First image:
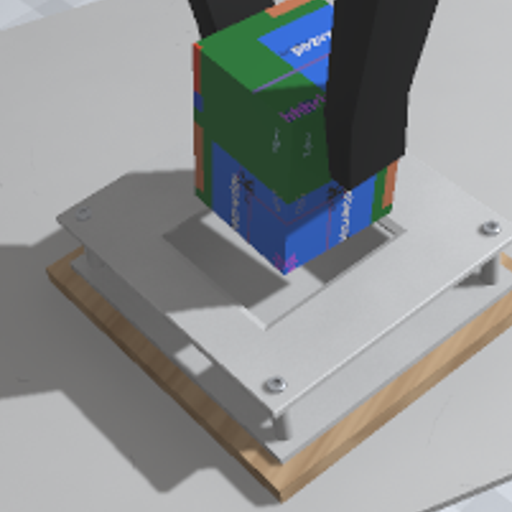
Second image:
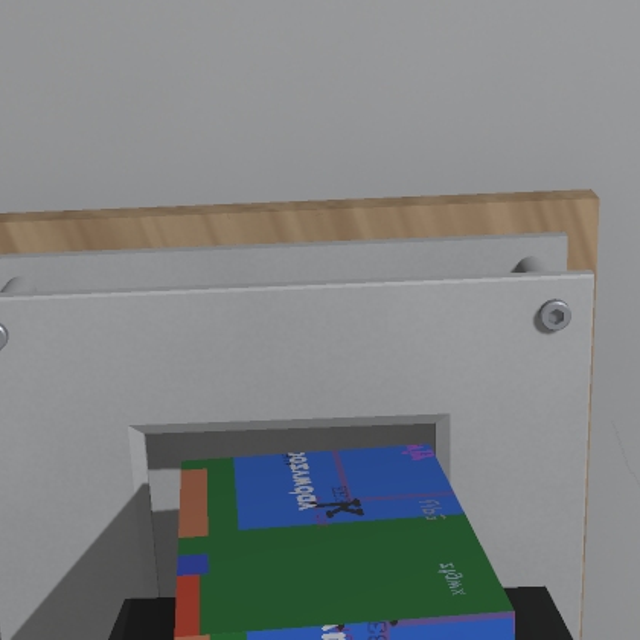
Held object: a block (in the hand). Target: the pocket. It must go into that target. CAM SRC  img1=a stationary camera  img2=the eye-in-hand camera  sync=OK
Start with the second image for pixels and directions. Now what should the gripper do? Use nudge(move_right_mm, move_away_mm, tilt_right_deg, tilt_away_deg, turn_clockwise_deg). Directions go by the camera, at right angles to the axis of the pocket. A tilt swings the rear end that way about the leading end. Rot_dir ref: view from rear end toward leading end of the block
nudge(-2.3, 4.4, -5, 6, 0)
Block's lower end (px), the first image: (292, 203)
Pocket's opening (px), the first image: (277, 232)
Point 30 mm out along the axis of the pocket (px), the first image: (264, 144)
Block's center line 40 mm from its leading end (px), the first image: (300, 78)
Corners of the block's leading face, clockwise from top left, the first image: (194, 194), (300, 138), (391, 212), (284, 275)
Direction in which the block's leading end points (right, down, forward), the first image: [-0.04, 0.69, 0.72]
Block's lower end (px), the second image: (311, 566)
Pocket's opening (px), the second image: (295, 559)
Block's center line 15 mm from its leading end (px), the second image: (321, 619)
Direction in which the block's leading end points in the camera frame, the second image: [-0.07, -0.22, 0.97]
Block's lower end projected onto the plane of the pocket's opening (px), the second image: (310, 534)
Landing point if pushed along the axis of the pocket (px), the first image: (296, 228)
